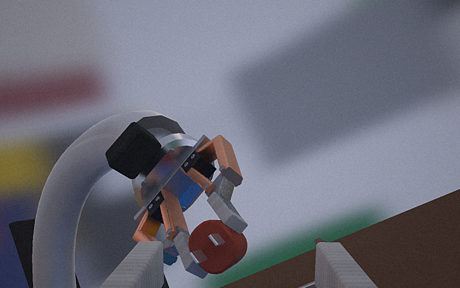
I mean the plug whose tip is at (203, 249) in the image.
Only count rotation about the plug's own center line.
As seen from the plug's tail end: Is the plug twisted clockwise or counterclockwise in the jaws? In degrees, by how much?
Counterclockwise, 7.6°
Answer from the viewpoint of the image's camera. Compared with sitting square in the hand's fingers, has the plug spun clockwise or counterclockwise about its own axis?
Clockwise
